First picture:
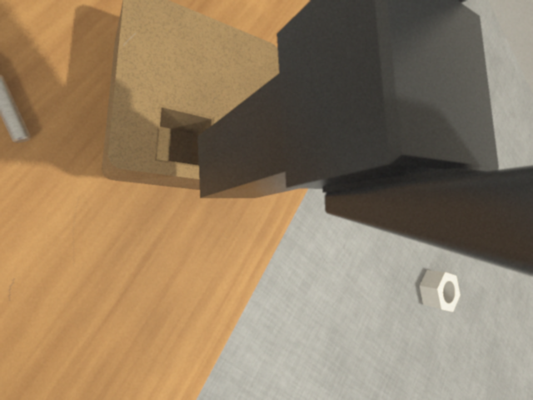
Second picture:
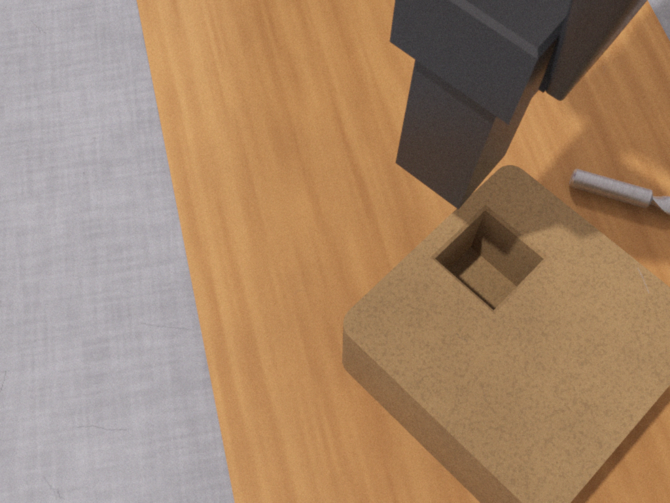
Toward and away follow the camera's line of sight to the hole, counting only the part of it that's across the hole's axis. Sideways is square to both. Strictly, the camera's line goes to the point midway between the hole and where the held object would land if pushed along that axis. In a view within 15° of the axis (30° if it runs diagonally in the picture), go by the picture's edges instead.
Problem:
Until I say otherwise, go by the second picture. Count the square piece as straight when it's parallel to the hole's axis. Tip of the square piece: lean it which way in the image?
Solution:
Right
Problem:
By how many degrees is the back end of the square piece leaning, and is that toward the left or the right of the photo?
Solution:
2°, toward the right.
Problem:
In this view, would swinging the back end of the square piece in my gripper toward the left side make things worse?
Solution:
No
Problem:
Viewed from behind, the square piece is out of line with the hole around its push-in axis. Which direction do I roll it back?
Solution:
Clockwise
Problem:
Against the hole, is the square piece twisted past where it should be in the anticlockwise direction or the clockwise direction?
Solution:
anticlockwise
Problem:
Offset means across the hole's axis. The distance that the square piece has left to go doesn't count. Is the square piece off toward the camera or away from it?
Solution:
away
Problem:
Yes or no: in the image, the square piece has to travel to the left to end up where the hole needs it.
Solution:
No
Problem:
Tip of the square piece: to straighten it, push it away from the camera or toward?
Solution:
Toward
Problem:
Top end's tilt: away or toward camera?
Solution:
toward
